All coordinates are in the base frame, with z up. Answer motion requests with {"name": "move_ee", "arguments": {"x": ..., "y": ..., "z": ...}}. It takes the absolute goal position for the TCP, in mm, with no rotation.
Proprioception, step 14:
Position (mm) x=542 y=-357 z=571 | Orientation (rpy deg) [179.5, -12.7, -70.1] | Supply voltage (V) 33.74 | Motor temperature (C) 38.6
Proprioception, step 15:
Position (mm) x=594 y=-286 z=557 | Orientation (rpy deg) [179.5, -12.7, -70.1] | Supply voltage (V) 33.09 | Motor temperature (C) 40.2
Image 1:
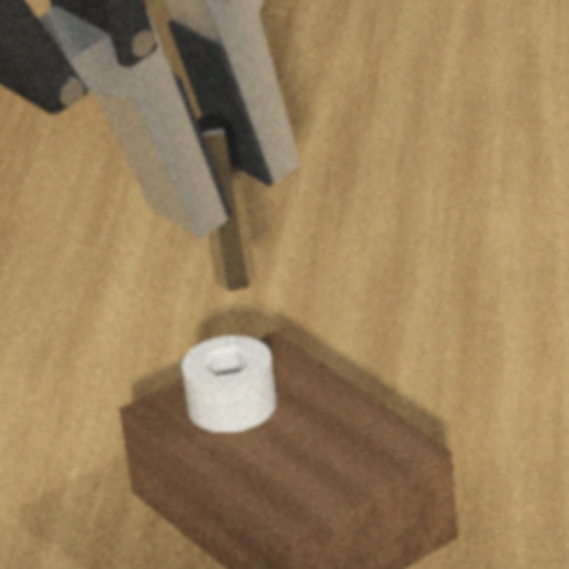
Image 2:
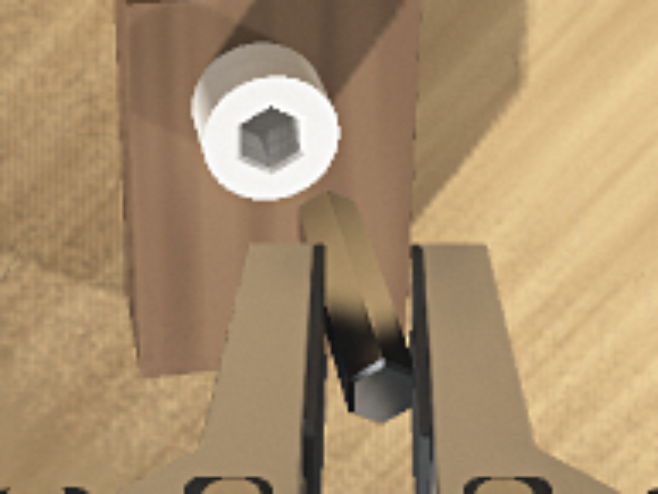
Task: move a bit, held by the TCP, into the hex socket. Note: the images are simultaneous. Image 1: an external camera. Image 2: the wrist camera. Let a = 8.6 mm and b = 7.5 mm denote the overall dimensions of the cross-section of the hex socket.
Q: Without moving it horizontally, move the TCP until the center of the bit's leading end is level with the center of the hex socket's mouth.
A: {"name": "move_ee", "arguments": {"x": 594, "y": -286, "z": 540}}
